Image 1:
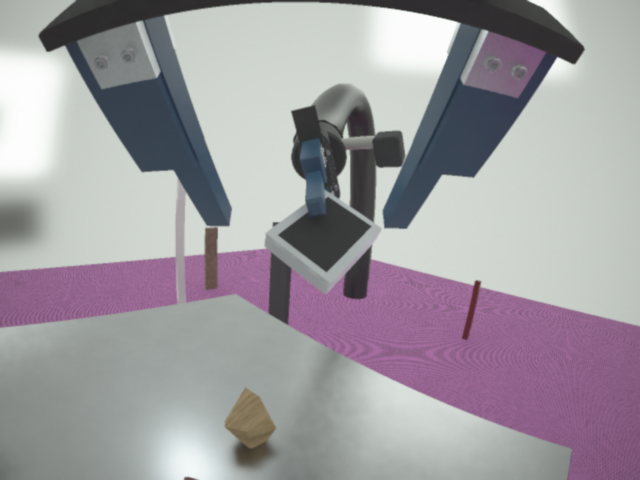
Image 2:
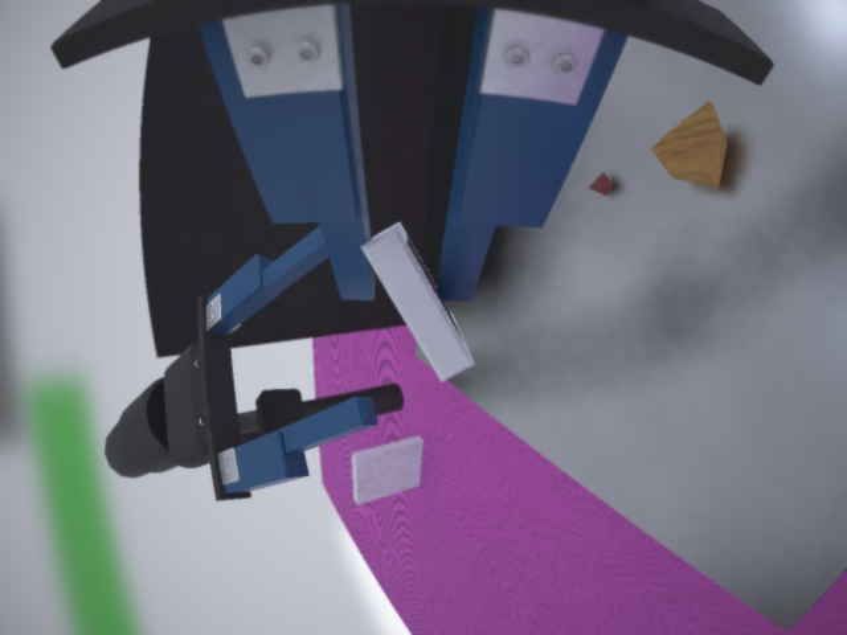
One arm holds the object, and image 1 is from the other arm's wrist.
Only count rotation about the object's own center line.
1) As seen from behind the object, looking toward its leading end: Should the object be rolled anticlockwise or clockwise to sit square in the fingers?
clockwise
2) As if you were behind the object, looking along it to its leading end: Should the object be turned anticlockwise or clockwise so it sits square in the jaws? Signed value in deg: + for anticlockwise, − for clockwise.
-31
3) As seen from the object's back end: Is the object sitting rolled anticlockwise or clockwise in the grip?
anticlockwise
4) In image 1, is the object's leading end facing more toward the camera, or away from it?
toward
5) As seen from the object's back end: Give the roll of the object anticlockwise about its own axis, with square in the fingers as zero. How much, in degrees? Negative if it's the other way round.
31
